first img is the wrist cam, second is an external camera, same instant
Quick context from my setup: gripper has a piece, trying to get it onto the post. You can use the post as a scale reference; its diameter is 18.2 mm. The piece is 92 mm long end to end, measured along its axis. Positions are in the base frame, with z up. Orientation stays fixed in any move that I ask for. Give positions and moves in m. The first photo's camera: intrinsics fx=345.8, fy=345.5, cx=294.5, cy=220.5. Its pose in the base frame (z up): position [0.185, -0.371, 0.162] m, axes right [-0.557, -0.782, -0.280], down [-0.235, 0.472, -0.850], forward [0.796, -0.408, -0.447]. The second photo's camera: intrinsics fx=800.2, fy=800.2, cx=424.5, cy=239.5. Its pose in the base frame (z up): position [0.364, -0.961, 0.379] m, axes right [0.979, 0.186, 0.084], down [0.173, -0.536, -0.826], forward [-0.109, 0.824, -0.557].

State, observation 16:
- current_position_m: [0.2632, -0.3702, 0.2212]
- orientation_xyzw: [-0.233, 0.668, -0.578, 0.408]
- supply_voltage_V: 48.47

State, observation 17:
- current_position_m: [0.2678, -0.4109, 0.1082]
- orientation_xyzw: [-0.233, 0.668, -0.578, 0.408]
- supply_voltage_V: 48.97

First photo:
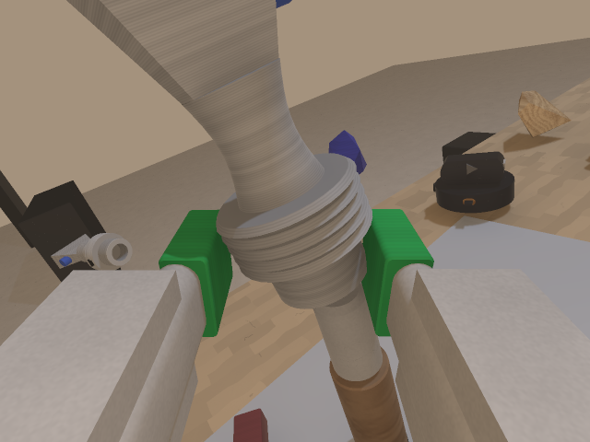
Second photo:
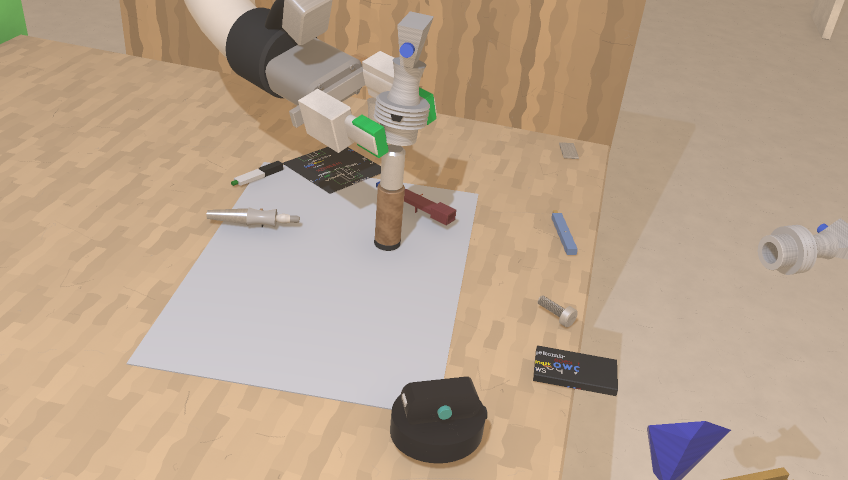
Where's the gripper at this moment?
[0.2678, -0.4109, 0.1082]
